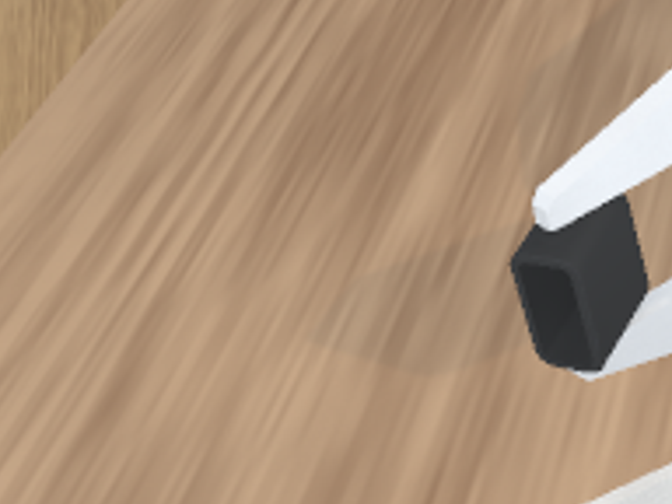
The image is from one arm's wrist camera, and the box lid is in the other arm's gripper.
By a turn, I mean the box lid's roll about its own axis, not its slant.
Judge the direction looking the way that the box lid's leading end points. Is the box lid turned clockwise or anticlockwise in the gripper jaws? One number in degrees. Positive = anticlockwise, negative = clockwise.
-1.1

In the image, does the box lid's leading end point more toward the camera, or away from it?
Toward

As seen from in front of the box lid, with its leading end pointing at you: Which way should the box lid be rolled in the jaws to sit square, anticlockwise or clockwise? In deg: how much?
Clockwise, 1.1 deg

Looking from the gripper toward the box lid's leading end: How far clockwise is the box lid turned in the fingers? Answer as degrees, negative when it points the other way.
1.1
